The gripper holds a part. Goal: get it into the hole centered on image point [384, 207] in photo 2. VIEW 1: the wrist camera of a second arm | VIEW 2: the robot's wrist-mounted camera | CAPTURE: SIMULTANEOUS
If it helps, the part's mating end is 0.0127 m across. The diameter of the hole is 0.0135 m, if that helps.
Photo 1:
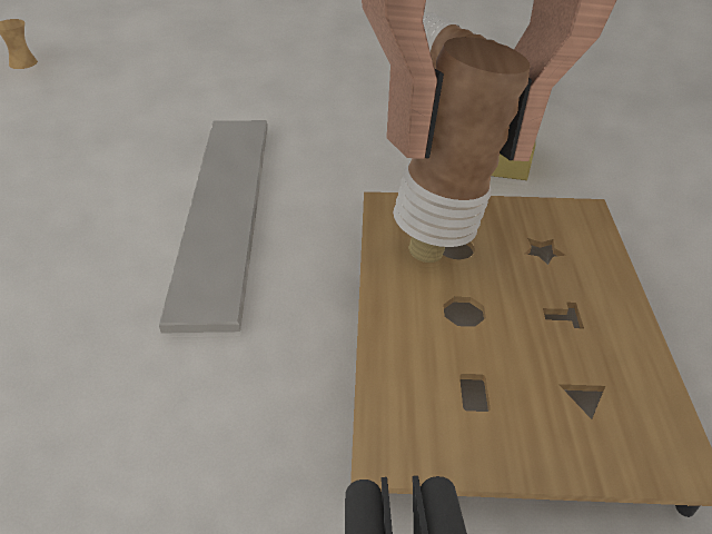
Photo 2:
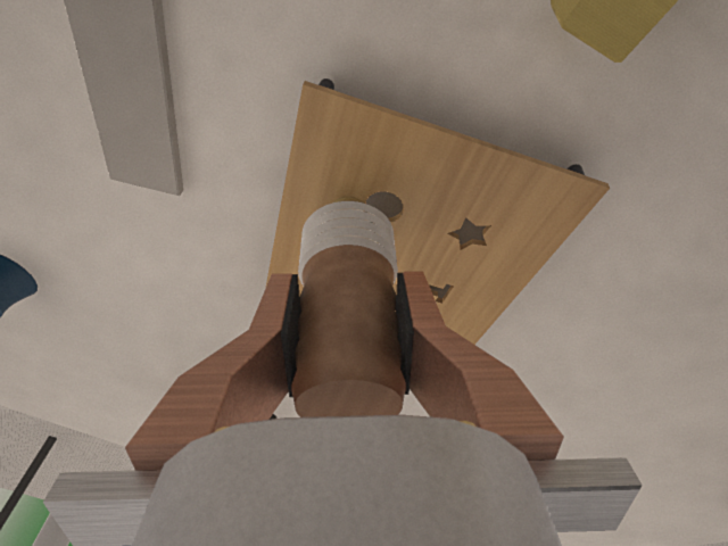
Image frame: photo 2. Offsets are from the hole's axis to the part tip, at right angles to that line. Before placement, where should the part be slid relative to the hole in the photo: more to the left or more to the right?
It should be slid more to the right.
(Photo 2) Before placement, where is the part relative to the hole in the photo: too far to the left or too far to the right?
It's too far to the left.
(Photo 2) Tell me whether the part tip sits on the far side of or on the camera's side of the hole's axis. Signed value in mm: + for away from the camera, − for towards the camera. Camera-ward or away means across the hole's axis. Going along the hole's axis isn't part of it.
3
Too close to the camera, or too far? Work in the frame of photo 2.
Too far.
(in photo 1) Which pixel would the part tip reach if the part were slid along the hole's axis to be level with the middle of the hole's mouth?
(425, 254)
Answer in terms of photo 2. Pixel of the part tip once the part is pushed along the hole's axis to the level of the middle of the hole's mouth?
(348, 207)
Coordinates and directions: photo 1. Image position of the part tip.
(425, 252)
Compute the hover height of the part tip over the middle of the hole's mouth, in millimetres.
1 mm
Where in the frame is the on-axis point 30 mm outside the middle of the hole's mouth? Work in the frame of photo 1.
(466, 180)
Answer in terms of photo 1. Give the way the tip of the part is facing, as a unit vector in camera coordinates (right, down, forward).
[-0.17, 0.75, 0.64]
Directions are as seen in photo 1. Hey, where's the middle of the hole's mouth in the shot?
(456, 247)
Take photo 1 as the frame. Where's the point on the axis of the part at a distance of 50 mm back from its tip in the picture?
(463, 131)
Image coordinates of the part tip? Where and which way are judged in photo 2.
(347, 209)
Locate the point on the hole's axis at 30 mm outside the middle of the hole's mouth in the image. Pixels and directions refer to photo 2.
(374, 268)
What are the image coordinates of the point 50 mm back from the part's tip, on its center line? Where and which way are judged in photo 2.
(348, 323)
